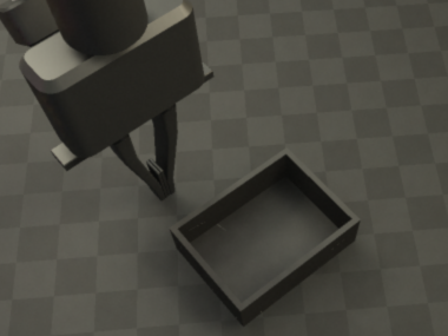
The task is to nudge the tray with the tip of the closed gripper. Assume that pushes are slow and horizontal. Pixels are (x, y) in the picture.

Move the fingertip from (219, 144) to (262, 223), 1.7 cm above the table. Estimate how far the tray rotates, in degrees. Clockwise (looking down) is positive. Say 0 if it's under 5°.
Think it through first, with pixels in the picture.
In the picture, it goes mostly down.
The center of mass is at (265, 237).
The push's line passes through the center of mass.
Pushing down, through the center of mass, slides it with almost no turn.
Answer: 0
